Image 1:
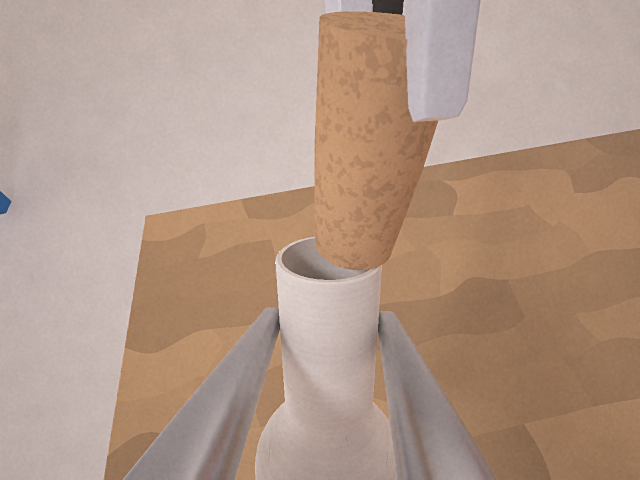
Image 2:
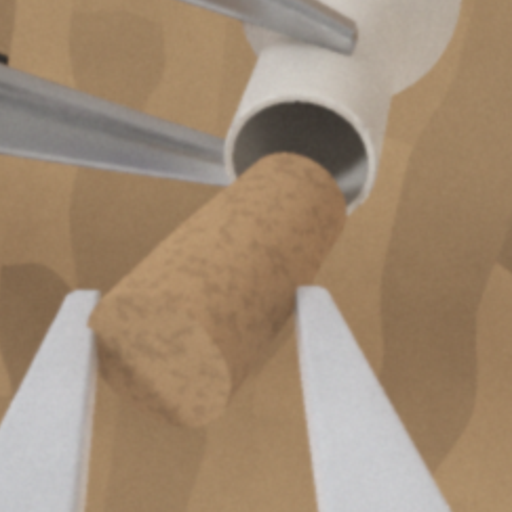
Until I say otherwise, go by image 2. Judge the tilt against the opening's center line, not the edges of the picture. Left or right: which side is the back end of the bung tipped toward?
Left
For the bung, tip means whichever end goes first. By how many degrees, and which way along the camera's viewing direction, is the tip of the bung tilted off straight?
5° toward the camera
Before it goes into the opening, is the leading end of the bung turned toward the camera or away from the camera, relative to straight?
toward
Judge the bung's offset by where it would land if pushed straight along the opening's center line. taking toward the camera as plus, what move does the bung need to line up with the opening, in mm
+6 mm
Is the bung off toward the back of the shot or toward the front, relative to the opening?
Toward the back
